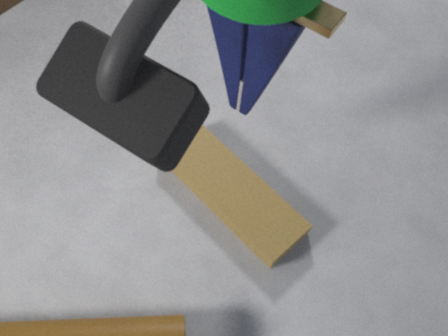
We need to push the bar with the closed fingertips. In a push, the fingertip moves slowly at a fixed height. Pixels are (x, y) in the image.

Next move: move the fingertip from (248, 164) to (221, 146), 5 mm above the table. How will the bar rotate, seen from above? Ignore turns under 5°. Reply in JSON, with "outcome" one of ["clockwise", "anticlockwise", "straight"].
{"outcome": "straight"}
